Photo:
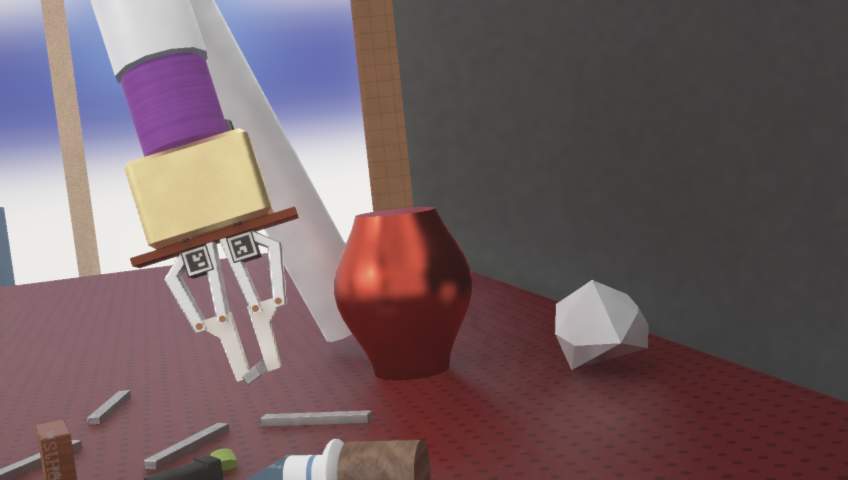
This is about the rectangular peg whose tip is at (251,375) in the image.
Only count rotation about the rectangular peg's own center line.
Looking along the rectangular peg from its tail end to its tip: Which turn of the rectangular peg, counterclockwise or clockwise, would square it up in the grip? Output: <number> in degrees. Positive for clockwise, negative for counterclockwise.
-18
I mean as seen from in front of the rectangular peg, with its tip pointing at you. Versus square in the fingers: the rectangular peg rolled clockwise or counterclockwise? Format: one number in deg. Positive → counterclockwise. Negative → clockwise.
18
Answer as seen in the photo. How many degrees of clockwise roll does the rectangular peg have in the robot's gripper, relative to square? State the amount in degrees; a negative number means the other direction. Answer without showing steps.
-18
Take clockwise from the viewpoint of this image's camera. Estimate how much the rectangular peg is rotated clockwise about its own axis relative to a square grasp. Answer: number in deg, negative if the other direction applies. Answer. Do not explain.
-18
